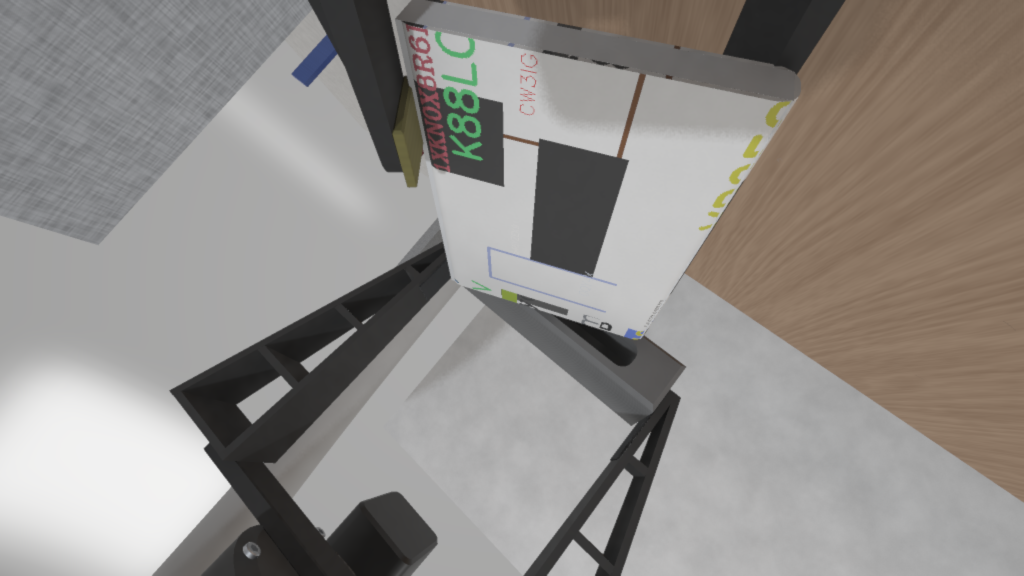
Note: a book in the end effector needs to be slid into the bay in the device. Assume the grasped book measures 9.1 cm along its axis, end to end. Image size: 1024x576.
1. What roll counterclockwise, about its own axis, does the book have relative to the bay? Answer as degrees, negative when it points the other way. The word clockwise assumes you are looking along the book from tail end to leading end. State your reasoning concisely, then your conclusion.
Across its leading end, its midline runs from (456, 271) to (645, 329)
Matched to the bay, that would run from (476, 246) to (629, 361)
So it's rolled about 22° counterclockwise
=> 22
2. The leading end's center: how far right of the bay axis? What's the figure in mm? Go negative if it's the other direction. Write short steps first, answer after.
Leading end at (547, 299), bay at (552, 297)
Gap along the axis ≈ 2.6 mm
Pushed straight in, it lands at (546, 302)
Its miss has a component of 4.5 px left
Scale that way ≈ 2.8 px/mm
Offset = 4.5 / 2.8 = 1.6 mm
=> -1.6
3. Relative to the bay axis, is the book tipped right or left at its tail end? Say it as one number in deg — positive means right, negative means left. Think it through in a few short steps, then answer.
Leading end at (547, 299)
50 mm back along its center line: (561, 204)
If it were straight, that would be at (559, 217)
The difference has a component of 0.2 px right
At about 3.98 px/mm, that's 0.2 / 3.98 = 0.1 mm
Its tail end leans asin(0.1 / 50) = 0° that way
=> 0
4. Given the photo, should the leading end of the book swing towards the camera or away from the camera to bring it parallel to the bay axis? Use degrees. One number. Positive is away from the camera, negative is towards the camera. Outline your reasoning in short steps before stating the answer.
Leading end at (547, 299)
50 mm back along its center line: (561, 204)
If it were straight, that would be at (559, 217)
The difference has a component of 13.4 px away from the camera
At about 3.27 px/mm, that's 13.4 / 3.27 = 4.1 mm
Its tail end leans asin(4.1 / 50) = 5° that way, so its leading end points towards the camera
=> 5
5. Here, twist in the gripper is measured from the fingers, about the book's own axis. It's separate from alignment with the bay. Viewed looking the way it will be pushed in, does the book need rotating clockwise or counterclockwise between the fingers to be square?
counterclockwise
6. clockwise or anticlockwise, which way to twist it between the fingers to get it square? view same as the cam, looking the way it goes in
anticlockwise
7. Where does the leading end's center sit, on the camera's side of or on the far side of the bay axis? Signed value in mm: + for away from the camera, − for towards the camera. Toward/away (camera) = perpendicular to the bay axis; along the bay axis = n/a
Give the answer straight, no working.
-2.4
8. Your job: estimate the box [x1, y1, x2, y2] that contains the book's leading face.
[455, 265, 644, 337]
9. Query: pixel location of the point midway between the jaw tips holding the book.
(554, 159)
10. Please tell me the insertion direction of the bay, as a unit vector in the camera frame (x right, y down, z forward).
[0.02, 0.43, 0.90]
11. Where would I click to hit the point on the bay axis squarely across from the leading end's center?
(552, 294)
